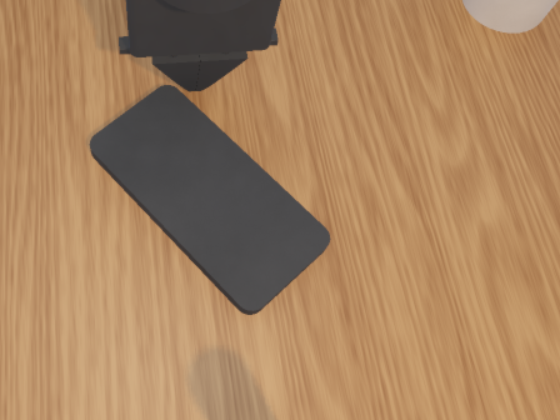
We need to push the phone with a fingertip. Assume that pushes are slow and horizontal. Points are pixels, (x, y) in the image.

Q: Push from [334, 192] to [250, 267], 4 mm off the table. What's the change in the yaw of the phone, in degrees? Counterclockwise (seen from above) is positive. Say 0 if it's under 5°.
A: -32
